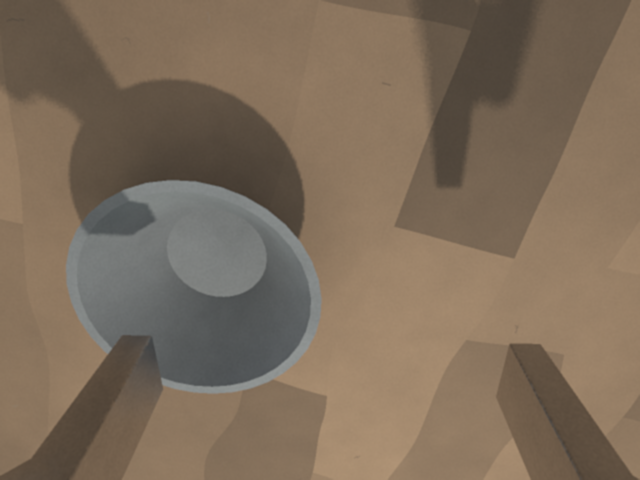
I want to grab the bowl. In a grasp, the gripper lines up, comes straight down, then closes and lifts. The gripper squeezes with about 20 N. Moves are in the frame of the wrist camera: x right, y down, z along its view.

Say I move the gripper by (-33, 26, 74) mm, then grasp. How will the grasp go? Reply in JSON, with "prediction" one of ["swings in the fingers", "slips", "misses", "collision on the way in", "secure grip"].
{"prediction": "misses"}

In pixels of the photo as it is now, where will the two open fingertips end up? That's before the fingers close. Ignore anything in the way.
(143, 376) and (357, 381)

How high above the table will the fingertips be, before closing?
12 mm

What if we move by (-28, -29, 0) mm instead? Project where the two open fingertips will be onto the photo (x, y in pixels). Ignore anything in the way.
(58, 259) and (400, 265)
